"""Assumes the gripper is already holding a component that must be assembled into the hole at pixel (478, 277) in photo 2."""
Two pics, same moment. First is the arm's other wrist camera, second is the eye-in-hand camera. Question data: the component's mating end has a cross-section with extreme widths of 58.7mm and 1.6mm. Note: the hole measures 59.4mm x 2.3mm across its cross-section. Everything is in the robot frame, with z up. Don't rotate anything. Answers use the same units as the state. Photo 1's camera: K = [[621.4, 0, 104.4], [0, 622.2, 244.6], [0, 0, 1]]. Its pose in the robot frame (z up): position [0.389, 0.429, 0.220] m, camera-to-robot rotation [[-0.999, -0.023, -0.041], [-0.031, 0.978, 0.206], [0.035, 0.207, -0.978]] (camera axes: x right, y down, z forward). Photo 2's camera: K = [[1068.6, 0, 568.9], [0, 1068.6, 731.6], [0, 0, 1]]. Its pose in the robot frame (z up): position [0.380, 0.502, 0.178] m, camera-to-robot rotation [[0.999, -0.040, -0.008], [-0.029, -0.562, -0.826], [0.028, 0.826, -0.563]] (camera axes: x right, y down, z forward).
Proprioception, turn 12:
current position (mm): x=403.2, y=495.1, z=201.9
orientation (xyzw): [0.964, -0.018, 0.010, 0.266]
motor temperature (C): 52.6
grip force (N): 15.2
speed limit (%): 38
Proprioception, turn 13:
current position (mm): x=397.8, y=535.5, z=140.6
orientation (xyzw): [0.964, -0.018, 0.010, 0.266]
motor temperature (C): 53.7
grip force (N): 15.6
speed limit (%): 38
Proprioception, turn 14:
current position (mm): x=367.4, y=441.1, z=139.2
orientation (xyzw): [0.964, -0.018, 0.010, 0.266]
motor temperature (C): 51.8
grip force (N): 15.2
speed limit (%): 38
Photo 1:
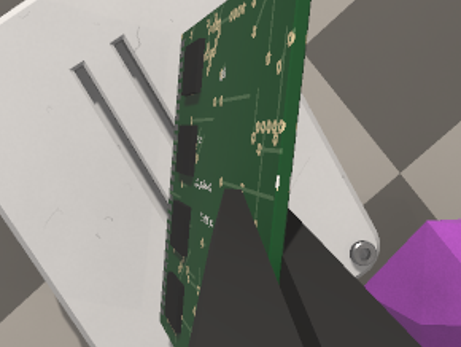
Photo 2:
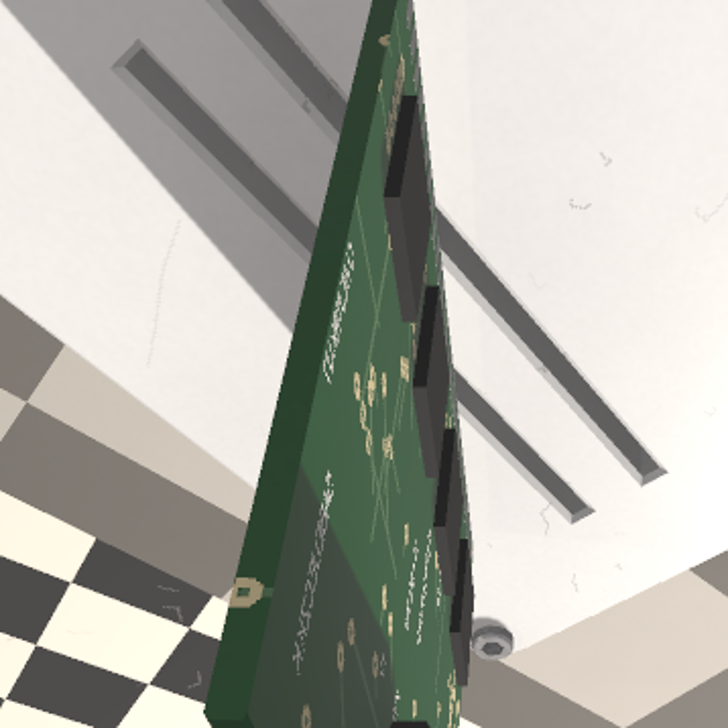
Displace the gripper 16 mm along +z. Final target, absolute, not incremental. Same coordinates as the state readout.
x=367.4, y=441.1, z=155.2
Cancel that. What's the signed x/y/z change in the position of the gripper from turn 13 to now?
x=-30.4, y=-94.4, z=-1.4
